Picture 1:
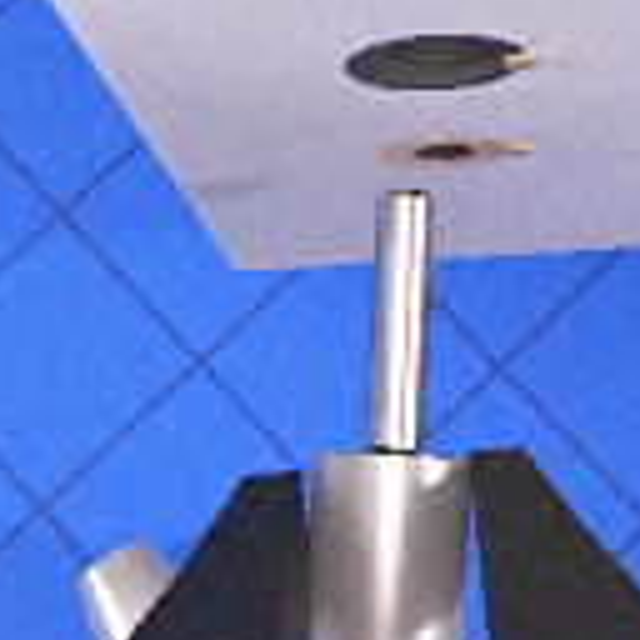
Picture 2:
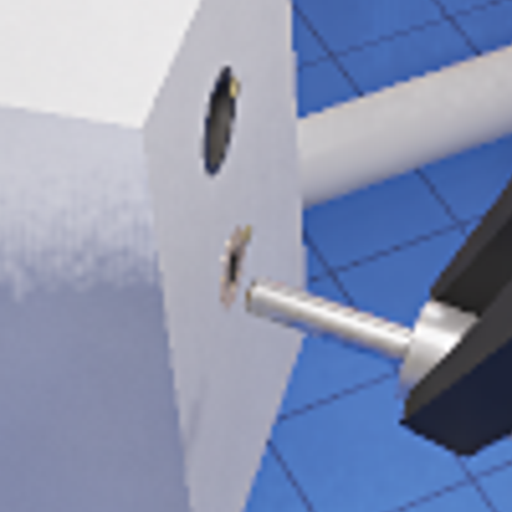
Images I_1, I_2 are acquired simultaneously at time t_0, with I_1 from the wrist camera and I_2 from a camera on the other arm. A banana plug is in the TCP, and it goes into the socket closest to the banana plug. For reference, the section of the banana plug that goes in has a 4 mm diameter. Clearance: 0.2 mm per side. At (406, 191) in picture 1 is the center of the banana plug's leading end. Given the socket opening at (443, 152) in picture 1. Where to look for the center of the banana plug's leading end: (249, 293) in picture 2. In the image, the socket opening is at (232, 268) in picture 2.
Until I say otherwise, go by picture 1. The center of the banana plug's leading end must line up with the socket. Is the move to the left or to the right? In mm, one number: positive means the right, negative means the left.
2.7
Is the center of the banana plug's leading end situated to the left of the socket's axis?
Yes
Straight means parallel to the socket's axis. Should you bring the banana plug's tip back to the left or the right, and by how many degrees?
The left, 6°
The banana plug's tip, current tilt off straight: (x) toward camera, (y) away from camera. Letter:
x
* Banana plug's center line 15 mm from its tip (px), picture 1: (395, 410)
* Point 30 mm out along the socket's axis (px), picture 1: (469, 595)
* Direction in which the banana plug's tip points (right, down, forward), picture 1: [0.05, -0.99, 0.10]
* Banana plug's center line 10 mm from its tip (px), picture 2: (340, 324)
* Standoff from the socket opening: 2.5 mm
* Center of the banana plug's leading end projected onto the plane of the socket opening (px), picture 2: (225, 289)
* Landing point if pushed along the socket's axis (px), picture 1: (404, 155)
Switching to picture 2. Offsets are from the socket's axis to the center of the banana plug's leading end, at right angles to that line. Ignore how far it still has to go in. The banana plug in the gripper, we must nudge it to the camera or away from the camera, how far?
Away from the camera, 1.6 mm.
